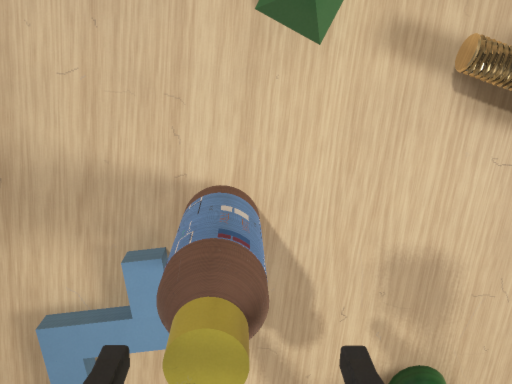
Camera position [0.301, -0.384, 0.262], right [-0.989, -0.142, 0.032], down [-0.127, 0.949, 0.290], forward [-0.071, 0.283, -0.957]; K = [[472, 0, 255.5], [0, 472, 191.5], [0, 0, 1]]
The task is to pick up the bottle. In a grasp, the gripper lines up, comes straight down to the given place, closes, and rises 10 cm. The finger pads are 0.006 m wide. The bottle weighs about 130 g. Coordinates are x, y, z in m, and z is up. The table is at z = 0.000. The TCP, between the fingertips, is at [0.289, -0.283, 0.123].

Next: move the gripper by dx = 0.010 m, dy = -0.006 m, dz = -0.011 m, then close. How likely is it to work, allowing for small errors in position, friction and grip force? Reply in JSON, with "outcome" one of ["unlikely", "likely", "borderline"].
{"outcome": "likely"}

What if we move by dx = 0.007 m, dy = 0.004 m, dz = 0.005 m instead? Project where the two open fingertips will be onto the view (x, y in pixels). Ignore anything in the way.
[105, 374] and [320, 374]

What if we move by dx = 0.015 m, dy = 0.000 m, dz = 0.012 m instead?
[72, 375] and [300, 375]

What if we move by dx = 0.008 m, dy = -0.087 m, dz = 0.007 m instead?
[117, 96] and [378, 102]

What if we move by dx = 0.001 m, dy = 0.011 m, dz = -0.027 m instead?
[141, 337] and [319, 337]

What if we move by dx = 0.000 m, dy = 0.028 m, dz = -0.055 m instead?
[152, 334] and [304, 335]

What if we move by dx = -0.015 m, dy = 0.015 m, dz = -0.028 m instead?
[180, 347] and [355, 348]

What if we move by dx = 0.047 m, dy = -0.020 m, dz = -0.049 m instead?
[46, 231] and [217, 233]
